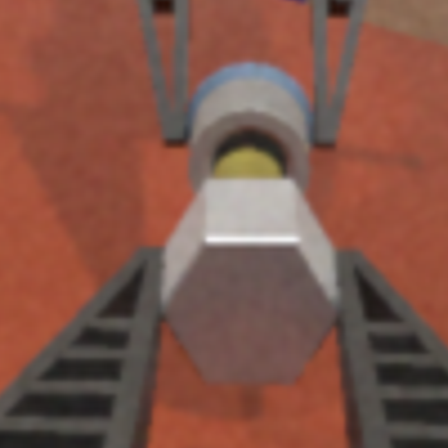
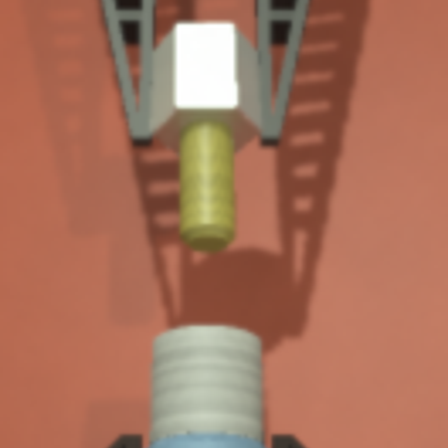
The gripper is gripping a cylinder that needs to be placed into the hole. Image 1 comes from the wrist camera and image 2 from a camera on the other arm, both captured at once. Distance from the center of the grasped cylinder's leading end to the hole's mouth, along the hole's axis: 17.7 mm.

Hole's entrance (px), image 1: [249, 169]
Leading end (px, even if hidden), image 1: [247, 180]
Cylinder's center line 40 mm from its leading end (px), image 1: [250, 301]
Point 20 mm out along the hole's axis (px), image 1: [248, 216]
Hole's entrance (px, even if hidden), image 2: [207, 344]
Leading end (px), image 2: [208, 244]
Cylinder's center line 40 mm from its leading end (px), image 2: [205, 64]
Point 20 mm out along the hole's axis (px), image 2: [207, 243]
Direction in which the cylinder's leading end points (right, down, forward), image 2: [0.02, 0.89, -0.46]
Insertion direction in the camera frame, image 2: [0.00, 0.89, -0.45]
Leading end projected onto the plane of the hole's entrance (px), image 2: [208, 335]
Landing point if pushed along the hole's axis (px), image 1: [247, 141]
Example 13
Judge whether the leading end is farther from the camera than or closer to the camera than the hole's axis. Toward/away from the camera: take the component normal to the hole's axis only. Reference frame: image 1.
Closer
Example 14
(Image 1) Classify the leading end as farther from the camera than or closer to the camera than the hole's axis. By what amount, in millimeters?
Closer, 4.7 mm
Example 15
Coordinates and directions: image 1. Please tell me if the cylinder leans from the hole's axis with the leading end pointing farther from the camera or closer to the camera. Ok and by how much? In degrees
Closer, 1°
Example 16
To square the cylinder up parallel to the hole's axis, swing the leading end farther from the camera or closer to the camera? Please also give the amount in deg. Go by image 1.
Farther, 1°
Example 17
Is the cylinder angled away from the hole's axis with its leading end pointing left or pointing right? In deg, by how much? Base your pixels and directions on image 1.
Left, 1°
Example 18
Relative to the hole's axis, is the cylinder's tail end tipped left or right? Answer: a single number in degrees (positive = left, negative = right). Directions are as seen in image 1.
-1
